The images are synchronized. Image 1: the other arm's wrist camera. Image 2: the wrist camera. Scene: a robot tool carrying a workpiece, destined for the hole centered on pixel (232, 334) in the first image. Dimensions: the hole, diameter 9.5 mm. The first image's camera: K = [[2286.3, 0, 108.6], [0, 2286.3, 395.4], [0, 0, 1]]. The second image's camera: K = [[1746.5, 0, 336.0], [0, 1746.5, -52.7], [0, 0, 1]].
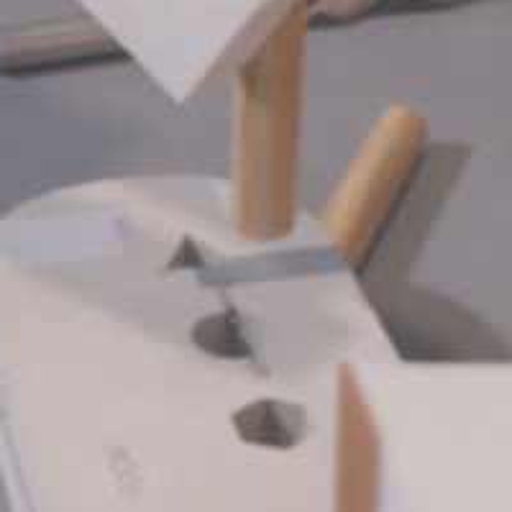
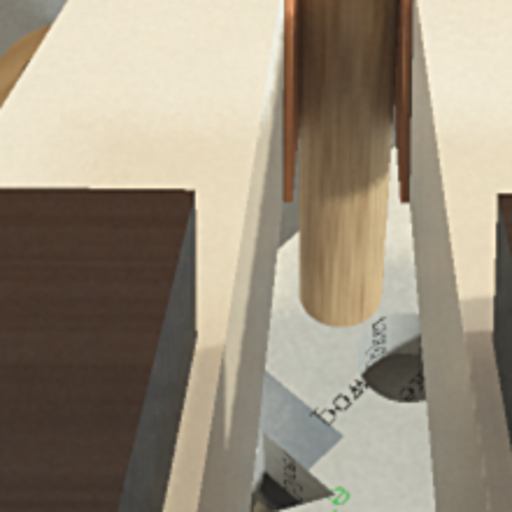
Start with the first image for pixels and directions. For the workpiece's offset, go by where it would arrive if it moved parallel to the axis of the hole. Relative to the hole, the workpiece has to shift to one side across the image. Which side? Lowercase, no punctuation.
left

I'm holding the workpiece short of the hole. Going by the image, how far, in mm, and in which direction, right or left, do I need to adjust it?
2.7 mm, left

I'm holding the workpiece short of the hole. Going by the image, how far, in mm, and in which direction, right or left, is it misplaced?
2.7 mm, right

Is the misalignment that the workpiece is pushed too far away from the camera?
Yes

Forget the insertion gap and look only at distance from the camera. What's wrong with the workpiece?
Too far from the camera.

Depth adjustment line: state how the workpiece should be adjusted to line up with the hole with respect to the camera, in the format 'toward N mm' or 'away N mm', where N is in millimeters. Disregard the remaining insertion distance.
toward 5.6 mm
